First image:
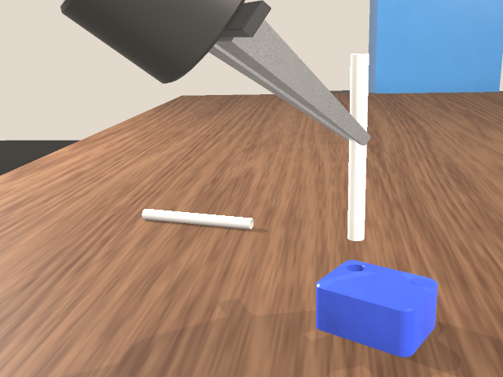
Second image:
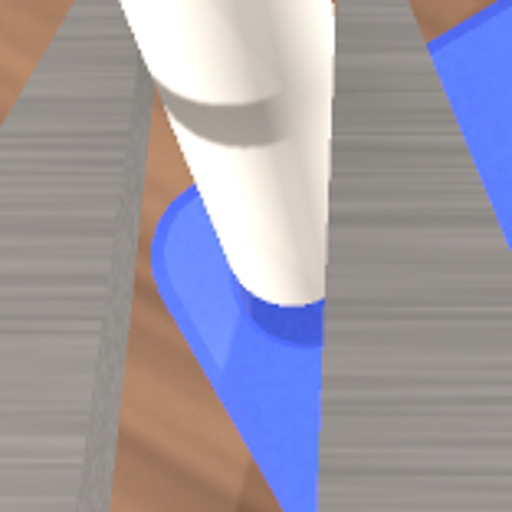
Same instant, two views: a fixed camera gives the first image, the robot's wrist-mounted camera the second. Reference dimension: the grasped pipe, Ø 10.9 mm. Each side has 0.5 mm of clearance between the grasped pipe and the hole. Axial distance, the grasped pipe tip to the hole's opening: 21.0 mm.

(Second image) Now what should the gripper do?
It's lined up and straight, so slide it straight in.
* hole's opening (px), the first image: (355, 267)
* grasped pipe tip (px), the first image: (355, 238)
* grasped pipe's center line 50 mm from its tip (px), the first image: (357, 164)
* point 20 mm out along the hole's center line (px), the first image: (356, 239)
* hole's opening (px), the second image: (304, 272)
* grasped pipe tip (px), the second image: (292, 236)
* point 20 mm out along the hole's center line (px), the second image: (294, 235)
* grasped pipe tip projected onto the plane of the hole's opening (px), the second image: (302, 275)
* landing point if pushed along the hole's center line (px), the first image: (355, 267)
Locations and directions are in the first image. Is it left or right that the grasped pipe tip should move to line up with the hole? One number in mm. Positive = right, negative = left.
0.3
